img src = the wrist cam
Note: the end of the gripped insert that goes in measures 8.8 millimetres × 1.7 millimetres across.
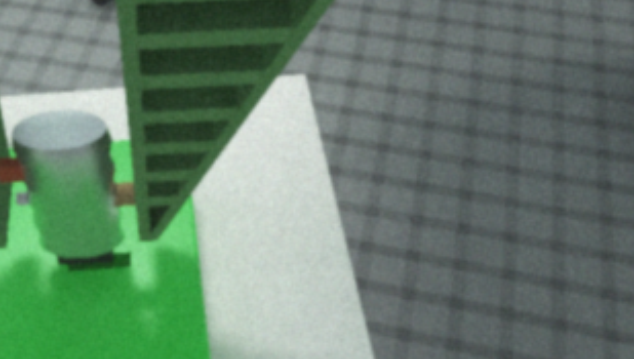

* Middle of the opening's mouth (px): (99, 261)
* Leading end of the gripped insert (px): (86, 259)
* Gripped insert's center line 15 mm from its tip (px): (73, 198)
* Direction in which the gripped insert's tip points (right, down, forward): [0.03, 0.55, 0.83]
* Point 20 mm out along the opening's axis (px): (83, 177)
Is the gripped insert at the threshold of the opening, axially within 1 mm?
Yes
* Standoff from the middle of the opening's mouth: 0 mm
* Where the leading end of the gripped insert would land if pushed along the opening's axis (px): (86, 259)
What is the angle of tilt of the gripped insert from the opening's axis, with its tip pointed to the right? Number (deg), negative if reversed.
0
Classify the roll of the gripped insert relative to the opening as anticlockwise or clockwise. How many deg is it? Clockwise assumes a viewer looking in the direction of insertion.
Clockwise, 1 degree
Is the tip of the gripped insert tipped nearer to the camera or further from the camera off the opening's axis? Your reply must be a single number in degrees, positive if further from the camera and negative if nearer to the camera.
0
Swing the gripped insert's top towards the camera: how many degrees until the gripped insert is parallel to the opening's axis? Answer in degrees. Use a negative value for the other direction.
0
